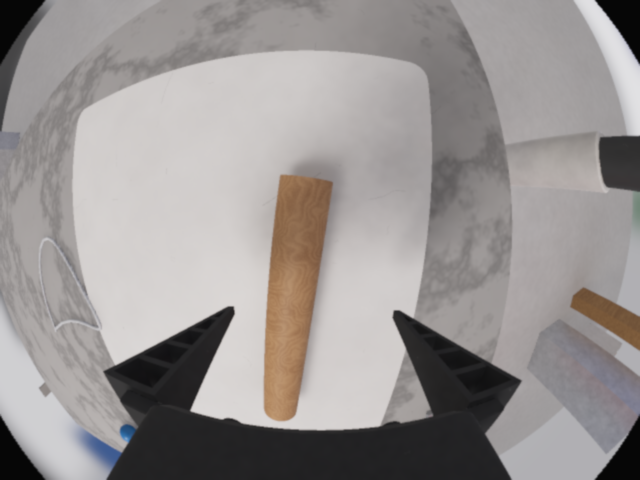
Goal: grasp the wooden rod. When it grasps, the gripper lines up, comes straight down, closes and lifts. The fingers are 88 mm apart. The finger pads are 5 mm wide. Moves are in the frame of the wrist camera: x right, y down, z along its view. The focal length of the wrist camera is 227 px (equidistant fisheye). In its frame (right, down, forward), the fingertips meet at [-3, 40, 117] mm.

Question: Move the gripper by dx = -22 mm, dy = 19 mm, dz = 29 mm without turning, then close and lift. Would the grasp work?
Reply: Yes.
